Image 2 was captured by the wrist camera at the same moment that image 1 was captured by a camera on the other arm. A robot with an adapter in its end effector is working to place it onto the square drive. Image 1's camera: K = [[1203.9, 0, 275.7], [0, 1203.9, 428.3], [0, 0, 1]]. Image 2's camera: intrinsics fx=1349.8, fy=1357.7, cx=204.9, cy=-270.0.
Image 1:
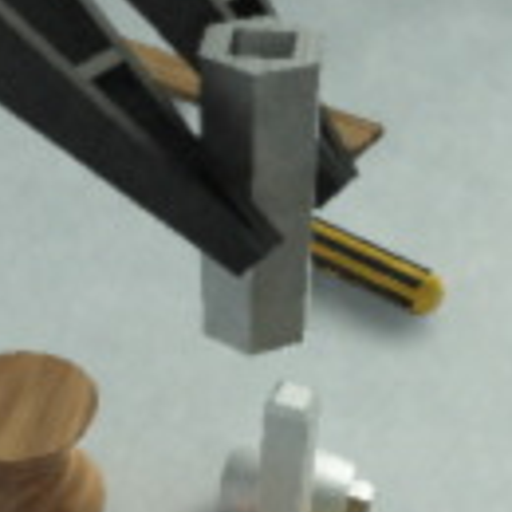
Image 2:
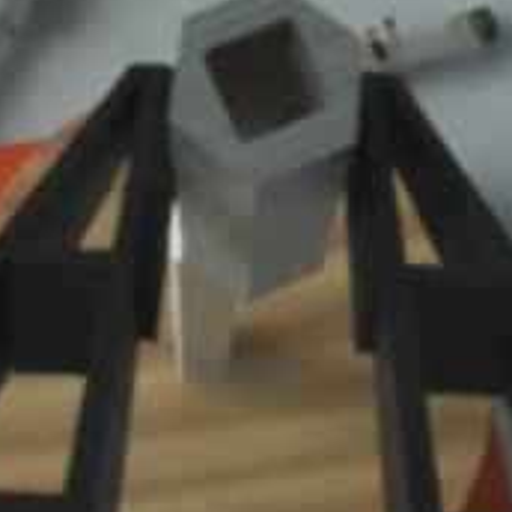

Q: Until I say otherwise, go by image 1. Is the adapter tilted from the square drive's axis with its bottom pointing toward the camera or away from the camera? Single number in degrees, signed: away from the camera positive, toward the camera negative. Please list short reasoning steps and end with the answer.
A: Bottom at (255, 322)
30 mm back along its center line: (261, 93)
If it were straight, that would be at (266, 97)
The difference has a component of 3.6 px away from the camera
At about 4.63 px/mm, that's 3.6 / 4.63 = 0.8 mm
Its upper end leans asin(0.8 / 30) = 2° that way, so its bottom points toward the camera
Answer: -2
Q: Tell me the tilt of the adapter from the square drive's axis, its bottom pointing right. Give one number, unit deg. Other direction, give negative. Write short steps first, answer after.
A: Bottom at (255, 322)
30 mm back along its center line: (261, 93)
If it were straight, that would be at (266, 97)
The difference has a component of 5.9 px left
At about 9.54 px/mm, that's 5.9 / 9.54 = 0.6 mm
Its upper end leans asin(0.6 / 30) = 1° that way, so its bottom points right
Answer: +1
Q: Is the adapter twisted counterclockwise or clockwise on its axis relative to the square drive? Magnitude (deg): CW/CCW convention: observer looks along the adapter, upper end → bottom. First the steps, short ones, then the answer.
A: Across its bottom, its midline runs from (206, 318) to (305, 327)
Matched to the square drive, that would run from (209, 311) to (303, 334)
So it's rolled about 14° counterclockwise
Answer: Counterclockwise, 14°
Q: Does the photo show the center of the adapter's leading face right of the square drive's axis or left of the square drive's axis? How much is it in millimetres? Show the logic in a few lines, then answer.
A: Bottom at (255, 322), square drive at (293, 395)
Gap along the axis ≈ 13.7 mm
Pushed straight on, it lands at (251, 405)
Its miss has a component of 40.5 px left
Scale that way ≈ 7.68 px/mm
Offset = 40.5 / 7.68 = 5.3 mm
Answer: Left, 5.3 mm
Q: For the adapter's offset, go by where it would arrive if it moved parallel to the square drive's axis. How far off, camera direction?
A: 2.4 mm too close to the camera.
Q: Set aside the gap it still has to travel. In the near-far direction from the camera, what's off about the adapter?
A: It's too near the camera.
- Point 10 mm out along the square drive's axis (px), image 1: (297, 336)
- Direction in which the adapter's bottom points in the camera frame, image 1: [-0.03, 0.74, 0.67]
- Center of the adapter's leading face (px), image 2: (255, 220)
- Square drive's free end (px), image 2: (203, 222)
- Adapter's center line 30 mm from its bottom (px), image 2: (264, 105)
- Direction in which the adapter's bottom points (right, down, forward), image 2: [0.01, 0.56, 0.83]
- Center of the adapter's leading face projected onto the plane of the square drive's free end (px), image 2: (250, 262)
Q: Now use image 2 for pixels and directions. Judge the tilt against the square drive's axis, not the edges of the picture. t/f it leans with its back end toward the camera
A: true
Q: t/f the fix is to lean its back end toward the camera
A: false
